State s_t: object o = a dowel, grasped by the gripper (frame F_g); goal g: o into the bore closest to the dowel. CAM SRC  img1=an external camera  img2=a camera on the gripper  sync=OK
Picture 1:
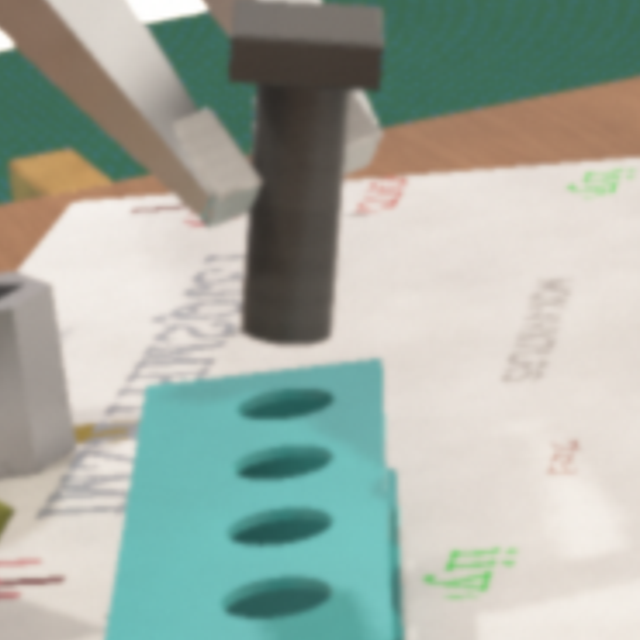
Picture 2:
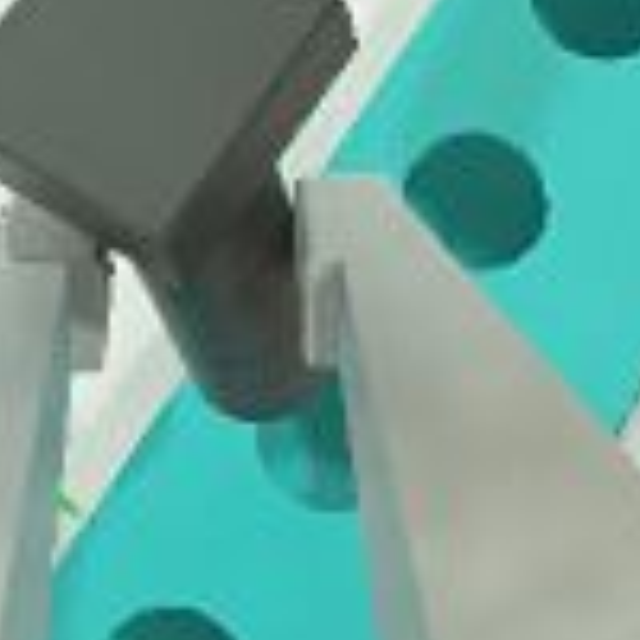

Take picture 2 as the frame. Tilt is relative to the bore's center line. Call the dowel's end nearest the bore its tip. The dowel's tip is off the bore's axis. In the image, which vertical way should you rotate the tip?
Up
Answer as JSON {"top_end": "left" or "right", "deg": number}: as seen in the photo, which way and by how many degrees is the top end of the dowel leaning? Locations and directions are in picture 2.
{"top_end": "left", "deg": 8}
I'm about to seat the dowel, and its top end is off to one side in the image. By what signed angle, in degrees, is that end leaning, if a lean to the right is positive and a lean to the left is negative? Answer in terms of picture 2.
-8°
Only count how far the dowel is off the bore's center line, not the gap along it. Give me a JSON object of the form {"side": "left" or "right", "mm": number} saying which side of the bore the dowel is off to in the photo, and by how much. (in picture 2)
{"side": "left", "mm": 5.6}
